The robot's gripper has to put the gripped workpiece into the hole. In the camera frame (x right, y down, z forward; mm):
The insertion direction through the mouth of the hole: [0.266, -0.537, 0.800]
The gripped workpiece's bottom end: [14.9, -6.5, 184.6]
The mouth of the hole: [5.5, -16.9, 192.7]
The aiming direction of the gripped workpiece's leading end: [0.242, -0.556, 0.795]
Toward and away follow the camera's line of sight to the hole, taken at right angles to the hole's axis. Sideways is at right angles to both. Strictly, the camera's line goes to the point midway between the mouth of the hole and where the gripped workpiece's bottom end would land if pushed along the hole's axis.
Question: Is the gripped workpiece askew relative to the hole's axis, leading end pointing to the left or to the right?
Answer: left
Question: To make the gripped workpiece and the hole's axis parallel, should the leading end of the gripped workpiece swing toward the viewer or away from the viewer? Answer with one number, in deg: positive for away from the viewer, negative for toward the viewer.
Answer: 1
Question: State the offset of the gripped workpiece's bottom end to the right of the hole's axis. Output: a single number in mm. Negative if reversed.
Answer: 13.1
